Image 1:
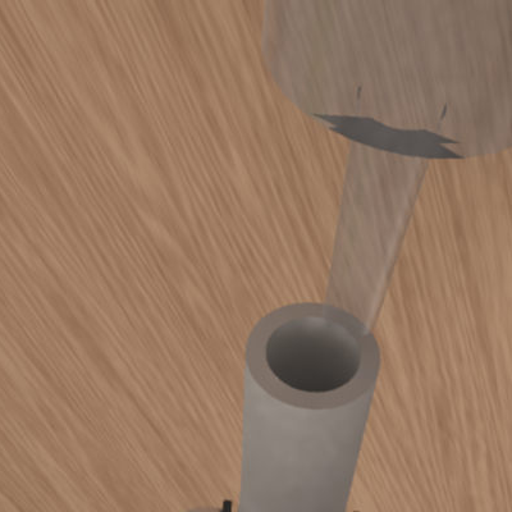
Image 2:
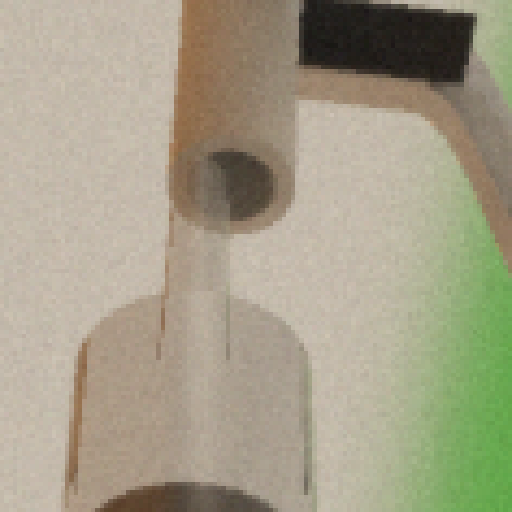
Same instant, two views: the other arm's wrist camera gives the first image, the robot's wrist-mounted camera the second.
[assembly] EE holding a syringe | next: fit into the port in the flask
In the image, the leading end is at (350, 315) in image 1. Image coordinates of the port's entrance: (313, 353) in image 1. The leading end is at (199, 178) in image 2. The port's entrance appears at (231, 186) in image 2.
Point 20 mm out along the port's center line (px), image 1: (342, 139)
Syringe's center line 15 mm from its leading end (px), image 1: (386, 163)
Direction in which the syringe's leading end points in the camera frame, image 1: [-0.12, 0.56, 0.82]
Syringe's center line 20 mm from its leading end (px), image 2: (194, 353)
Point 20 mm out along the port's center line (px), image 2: (221, 365)
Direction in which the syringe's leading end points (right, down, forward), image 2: [0.00, -0.73, 0.68]
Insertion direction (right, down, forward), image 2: [0.03, -0.75, 0.66]
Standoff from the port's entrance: 2.1 mm
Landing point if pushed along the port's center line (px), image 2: (200, 161)
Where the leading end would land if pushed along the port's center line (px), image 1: (347, 332)
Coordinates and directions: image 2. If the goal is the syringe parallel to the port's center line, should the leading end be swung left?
No
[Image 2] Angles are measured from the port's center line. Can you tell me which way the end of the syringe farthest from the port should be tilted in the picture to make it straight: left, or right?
Left
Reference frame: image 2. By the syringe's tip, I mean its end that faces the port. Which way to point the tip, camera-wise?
Toward the camera.
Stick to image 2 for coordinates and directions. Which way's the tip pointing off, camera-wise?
Away from the camera.
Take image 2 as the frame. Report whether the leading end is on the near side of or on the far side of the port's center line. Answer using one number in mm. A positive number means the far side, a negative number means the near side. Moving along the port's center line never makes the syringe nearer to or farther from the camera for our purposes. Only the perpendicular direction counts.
-2.4
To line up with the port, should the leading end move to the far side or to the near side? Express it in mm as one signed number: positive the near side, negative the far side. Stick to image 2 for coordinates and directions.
-2.4
